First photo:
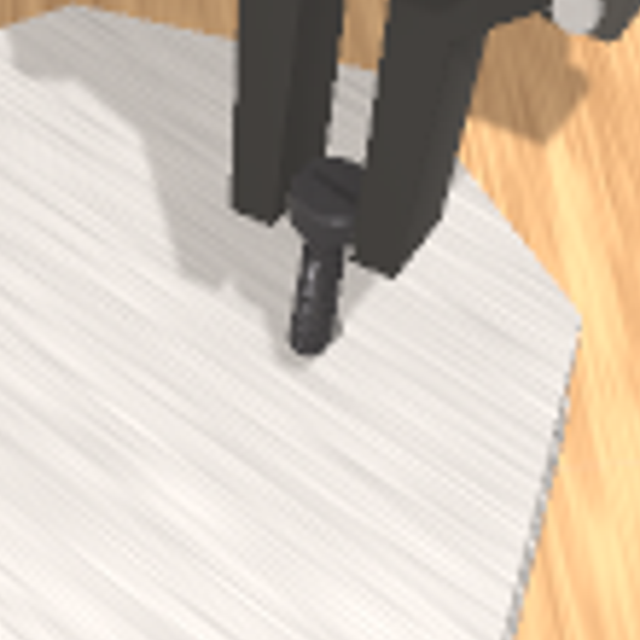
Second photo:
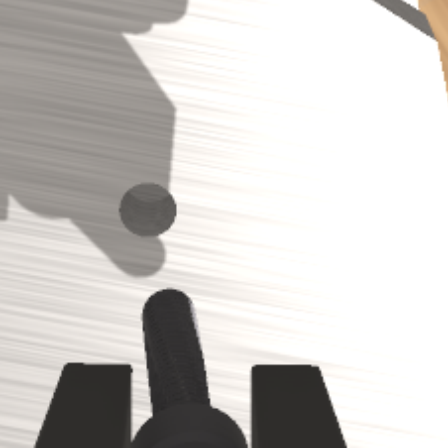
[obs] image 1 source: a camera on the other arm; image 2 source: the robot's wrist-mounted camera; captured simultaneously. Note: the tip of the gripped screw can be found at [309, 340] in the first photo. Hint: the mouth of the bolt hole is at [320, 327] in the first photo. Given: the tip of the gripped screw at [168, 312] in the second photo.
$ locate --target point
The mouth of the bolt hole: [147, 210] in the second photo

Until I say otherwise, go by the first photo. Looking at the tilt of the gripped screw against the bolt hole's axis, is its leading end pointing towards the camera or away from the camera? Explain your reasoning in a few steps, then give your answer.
If it were straight, the gripped screw would be seen about 39° from end-on
It's seen about 37° from end-on
Its rear end leans 39 - 37 = 2° towards the camera, so its leading end points away from the camera
Answer: Away
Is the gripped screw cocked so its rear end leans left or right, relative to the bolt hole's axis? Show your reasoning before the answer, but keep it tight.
Leading end at [309, 340]
20 mm back along its center line: [328, 227]
If it were straight, that would be at [314, 220]
The difference has a component of 14.8 px right
At about 9.2 px/mm, that's 14.8 / 9.2 = 1.6 mm
Its rear end leans asin(1.6 / 20) = 5° that way, so its leading end points left
Answer: Right
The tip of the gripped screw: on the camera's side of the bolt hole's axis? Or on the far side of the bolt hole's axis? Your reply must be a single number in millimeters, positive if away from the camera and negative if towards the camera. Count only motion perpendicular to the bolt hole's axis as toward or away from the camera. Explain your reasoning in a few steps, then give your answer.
The first photo: leading end at [309, 340], bolt hole at [320, 327]
The second photo: leading end at [168, 312], bolt hole at [147, 210]
Let g be the gap along the axis, d the offset away from the first photo's camera, and s the offset to the right in the first photo
s ≈ -1.2 mm
In the first photo it looks -1.4 mm out along the axis: 0.63 g + 0.78 d = -1.4
In the second photo it looks 8.8 mm out along the axis: 0.43 g - 0.78 d - 0.46 s = 8.8
Solving: g = 6.5 mm, d = -7.0 mm
Answer: -7.0
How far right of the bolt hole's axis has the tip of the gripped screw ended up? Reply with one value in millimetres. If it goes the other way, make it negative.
-1.2
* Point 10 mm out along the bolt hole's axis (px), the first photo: [322, 271]
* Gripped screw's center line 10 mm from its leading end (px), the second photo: [176, 372]
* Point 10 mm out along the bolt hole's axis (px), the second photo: [144, 261]
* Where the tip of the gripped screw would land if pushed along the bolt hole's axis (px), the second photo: [169, 277]
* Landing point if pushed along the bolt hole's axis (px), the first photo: [307, 376]
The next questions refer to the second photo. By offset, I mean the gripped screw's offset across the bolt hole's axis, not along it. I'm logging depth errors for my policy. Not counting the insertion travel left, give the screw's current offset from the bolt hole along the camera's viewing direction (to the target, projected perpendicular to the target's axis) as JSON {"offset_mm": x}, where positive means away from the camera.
{"offset_mm": 6.7}
